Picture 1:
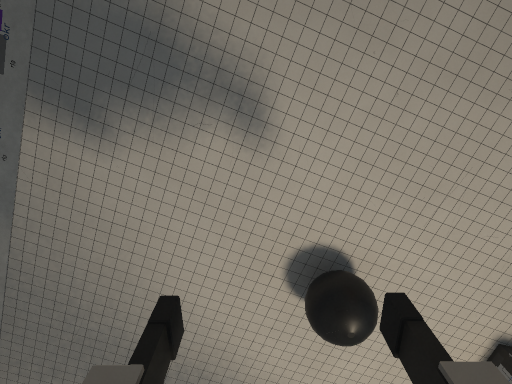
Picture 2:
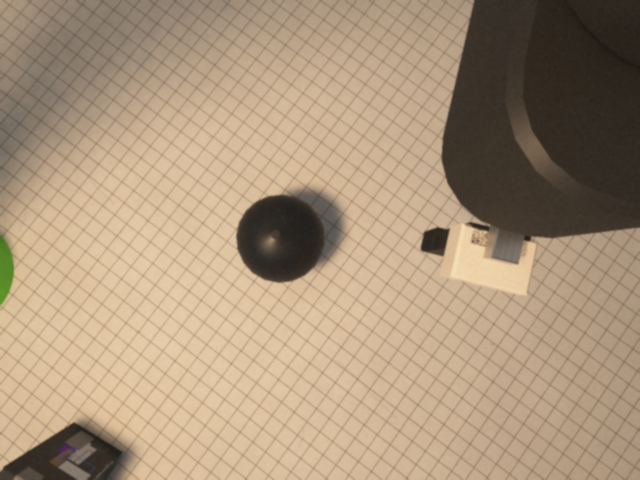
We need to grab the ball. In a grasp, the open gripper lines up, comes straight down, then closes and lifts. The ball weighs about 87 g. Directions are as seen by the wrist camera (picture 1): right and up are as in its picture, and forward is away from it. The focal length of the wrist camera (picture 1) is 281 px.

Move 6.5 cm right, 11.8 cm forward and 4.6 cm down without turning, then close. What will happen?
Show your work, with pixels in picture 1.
Open fingertips: (287, 308) and (394, 306)
Their height above the table: 3.8 cm
Way in: clear.
The fingers overlap it by 2.8 cm from their tips.
Width at the pads: 6.3 cm
Once gripped, the pads press on it about 10° from head-on.
Weight: about 87 g
Center of mass: (340, 306), 0.3 cm horizontally from the middle of where it's gripped
The pads can hold that.
Answer: It's held firmly, and lifts cleanly.

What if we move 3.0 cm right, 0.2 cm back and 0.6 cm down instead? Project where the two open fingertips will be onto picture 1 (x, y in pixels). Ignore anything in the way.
(242, 327) and (445, 325)

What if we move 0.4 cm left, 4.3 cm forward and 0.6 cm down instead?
(194, 294) and (345, 292)

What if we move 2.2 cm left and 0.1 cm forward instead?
(138, 312) and (335, 310)
